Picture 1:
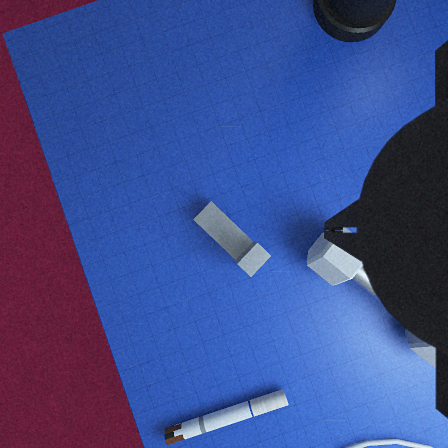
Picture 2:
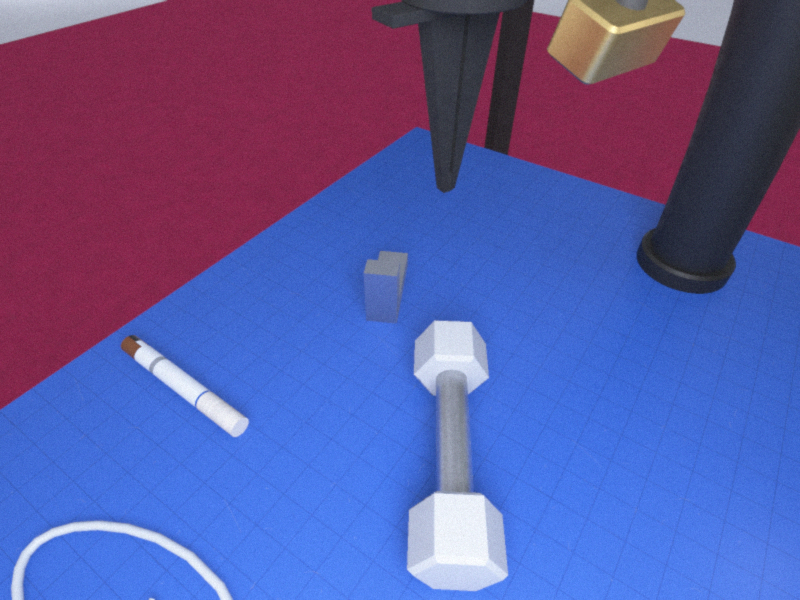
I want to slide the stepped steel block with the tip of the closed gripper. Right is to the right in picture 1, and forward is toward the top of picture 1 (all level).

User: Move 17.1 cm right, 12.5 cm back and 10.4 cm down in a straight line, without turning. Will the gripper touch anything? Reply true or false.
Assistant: true
